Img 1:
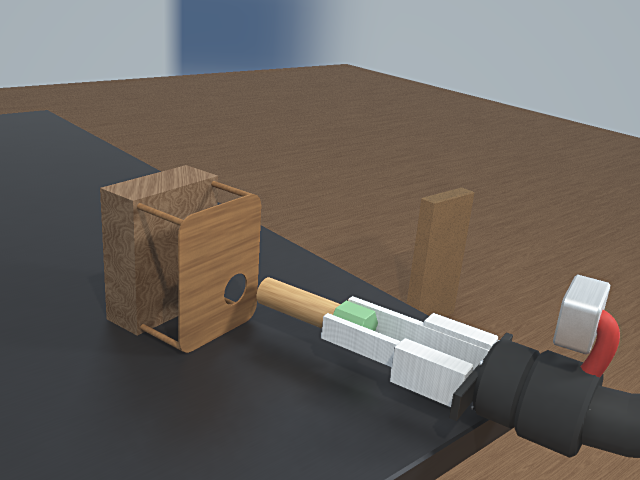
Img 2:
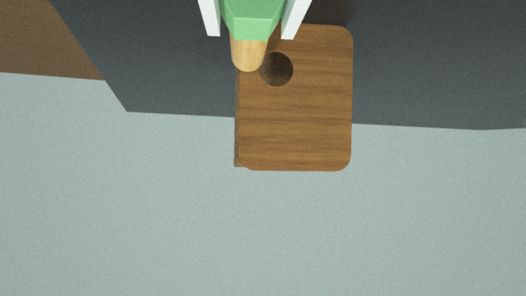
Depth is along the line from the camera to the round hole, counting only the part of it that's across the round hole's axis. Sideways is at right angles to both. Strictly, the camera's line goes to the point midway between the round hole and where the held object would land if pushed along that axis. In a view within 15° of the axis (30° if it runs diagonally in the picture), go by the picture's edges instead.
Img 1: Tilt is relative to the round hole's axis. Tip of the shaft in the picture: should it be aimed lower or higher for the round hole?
higher

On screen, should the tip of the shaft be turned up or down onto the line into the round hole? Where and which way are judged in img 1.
up

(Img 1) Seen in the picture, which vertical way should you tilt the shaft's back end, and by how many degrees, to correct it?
Down, 2°

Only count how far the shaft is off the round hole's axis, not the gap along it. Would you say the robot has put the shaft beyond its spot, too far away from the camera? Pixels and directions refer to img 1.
Yes

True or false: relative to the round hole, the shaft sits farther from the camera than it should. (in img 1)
True

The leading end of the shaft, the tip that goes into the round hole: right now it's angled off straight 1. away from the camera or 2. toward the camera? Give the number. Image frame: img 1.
2

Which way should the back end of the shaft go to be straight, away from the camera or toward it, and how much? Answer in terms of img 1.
Toward the camera, 2 degrees.

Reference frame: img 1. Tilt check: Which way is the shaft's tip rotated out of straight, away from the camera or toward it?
The tip is rotated 2° toward the camera.

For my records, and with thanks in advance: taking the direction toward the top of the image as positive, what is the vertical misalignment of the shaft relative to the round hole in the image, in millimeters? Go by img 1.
+9 mm

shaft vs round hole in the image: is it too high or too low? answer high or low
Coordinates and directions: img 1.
high

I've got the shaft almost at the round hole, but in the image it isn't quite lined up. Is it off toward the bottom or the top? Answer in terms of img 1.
top
